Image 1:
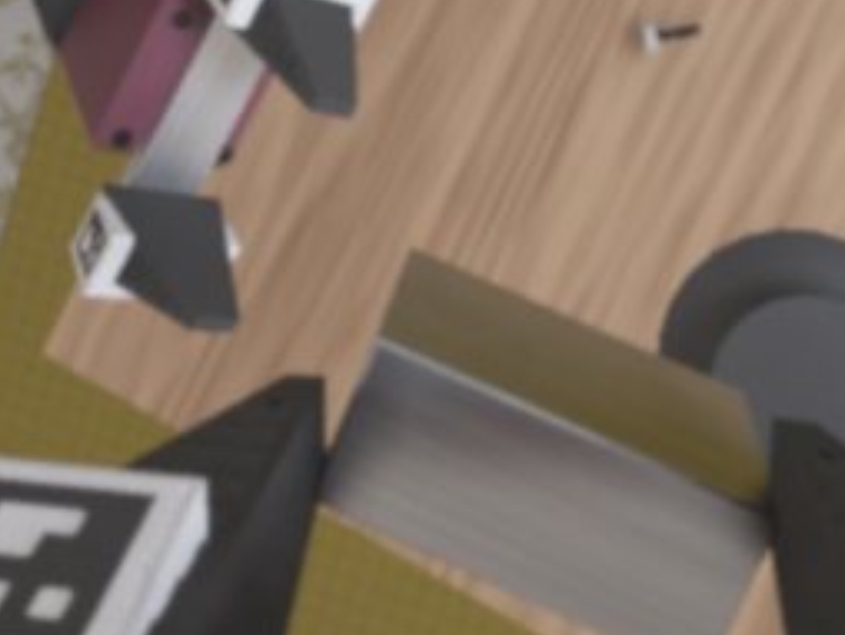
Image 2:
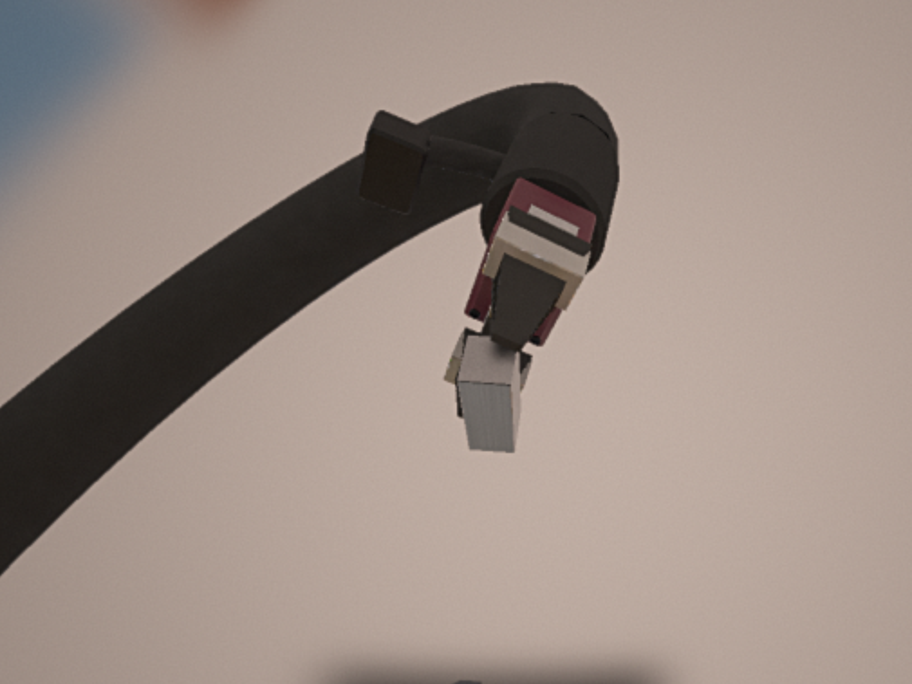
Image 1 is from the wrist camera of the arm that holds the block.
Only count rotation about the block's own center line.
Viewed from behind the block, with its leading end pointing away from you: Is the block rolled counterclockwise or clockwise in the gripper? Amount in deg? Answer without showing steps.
Clockwise, 20°
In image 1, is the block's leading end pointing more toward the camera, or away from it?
Away
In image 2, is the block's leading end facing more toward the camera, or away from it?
Toward
